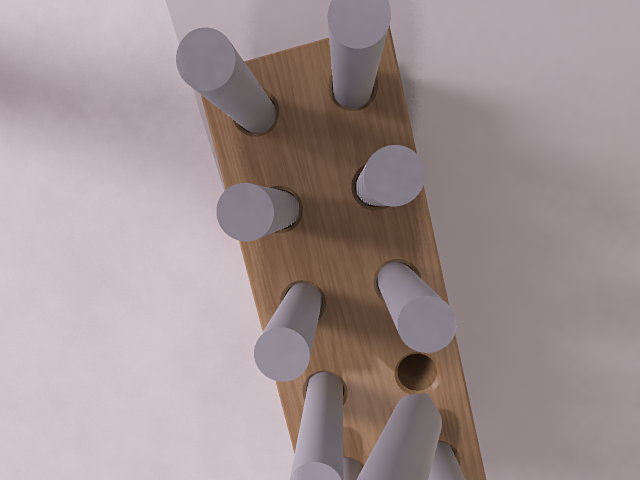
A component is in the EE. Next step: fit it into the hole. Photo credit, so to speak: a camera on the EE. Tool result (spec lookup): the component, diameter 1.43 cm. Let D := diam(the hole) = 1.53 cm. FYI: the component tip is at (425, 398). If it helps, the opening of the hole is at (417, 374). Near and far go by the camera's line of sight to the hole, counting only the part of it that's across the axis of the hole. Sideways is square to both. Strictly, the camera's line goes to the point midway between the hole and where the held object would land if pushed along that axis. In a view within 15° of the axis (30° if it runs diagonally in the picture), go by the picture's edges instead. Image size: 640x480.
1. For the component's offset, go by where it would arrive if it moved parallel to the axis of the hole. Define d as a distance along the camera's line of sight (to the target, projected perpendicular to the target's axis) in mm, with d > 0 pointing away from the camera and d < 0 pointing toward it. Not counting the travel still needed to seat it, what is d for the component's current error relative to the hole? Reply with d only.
2
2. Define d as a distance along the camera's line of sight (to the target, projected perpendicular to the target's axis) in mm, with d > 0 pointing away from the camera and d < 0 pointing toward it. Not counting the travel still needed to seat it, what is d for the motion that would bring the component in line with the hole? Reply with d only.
-2
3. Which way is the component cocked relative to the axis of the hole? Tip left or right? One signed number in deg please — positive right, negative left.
20
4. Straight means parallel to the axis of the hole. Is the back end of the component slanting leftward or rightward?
It slants leftward.
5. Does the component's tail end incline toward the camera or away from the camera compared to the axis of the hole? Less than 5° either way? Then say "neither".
toward
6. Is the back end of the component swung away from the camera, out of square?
No
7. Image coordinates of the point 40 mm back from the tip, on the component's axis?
(395, 475)
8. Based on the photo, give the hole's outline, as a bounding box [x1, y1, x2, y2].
[398, 355, 437, 392]
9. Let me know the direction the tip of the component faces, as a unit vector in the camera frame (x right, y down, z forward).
[0.46, -0.03, 0.89]
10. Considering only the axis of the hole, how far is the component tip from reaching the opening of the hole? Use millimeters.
13 mm
